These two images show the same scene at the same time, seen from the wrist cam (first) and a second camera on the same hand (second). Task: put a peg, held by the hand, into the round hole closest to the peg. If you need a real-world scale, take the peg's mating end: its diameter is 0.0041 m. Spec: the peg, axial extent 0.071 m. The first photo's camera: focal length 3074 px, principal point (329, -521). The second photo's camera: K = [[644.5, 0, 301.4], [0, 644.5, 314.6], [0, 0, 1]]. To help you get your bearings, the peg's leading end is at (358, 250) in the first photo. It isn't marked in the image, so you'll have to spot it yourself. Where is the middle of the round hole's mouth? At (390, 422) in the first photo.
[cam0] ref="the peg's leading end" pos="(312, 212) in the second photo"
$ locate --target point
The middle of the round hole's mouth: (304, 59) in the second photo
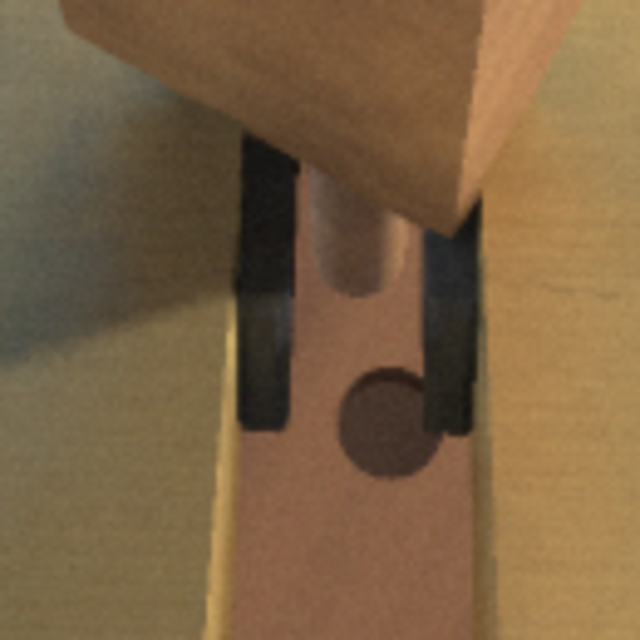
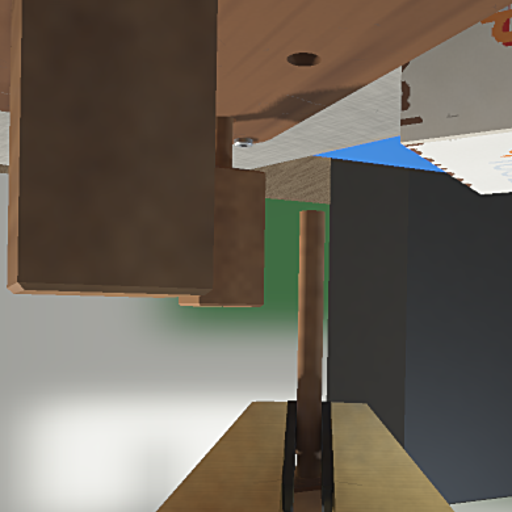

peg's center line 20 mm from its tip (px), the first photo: (360, 136)
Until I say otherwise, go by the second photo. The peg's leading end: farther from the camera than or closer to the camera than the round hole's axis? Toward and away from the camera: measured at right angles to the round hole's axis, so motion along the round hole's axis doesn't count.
farther
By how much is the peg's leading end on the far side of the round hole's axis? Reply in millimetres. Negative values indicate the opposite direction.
3.5
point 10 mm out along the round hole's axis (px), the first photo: (392, 387)
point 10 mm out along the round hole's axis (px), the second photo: (303, 122)
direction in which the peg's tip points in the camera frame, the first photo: [0.00, 0.44, 0.90]
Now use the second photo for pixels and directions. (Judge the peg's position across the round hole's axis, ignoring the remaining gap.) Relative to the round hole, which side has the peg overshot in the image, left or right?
Right
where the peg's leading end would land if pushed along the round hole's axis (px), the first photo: (356, 351)
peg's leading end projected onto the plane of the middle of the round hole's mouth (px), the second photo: (315, 68)
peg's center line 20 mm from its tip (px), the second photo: (310, 334)
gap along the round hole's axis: 23.6 mm
